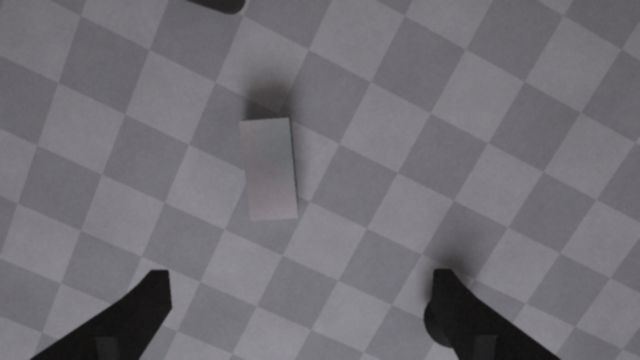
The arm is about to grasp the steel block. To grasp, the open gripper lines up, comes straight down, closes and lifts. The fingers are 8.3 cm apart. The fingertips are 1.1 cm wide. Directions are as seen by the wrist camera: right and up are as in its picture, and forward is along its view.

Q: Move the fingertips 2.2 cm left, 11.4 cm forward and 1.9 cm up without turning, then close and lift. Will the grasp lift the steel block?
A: Yes.

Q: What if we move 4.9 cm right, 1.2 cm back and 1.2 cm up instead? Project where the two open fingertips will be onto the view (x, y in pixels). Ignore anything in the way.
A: (326, 259) and (612, 258)

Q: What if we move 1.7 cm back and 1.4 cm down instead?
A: (146, 357) and (449, 356)
